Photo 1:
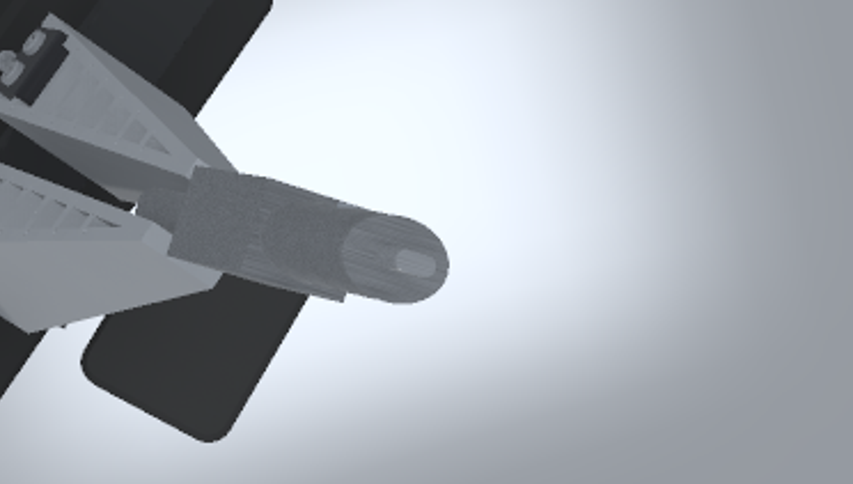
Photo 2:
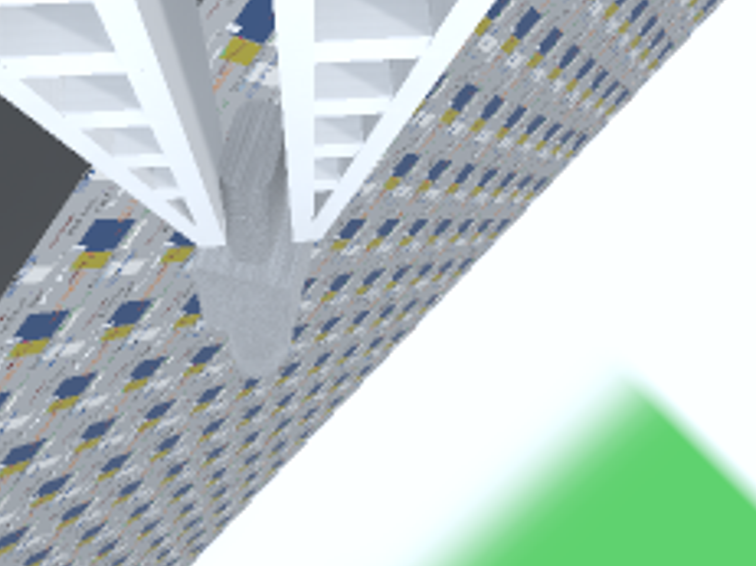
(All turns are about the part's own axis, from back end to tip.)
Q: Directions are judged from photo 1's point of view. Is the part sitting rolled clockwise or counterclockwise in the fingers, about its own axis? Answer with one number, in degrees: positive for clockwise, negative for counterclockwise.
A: -17
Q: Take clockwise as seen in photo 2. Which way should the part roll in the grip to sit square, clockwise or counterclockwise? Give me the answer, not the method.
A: counterclockwise
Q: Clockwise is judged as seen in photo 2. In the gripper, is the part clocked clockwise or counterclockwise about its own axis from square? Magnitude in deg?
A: clockwise, 17°
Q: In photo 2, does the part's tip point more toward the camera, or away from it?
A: away
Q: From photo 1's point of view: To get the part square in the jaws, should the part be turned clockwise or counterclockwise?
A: clockwise
